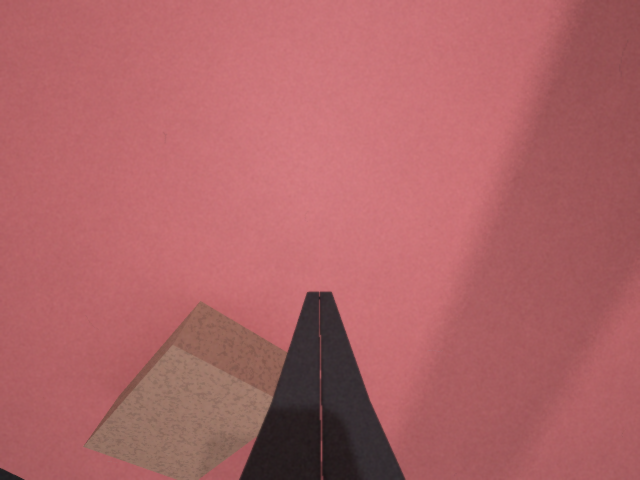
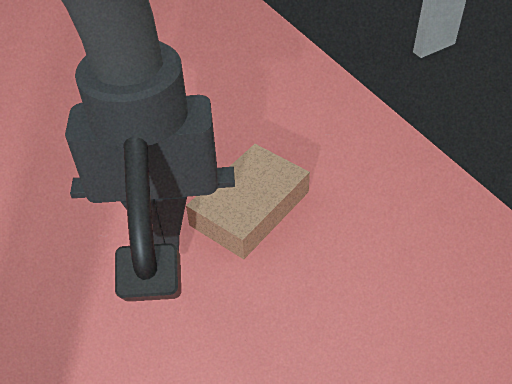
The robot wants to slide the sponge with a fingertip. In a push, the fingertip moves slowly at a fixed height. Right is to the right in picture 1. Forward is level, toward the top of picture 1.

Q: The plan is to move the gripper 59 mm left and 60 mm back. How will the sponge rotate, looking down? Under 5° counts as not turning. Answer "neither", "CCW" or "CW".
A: neither
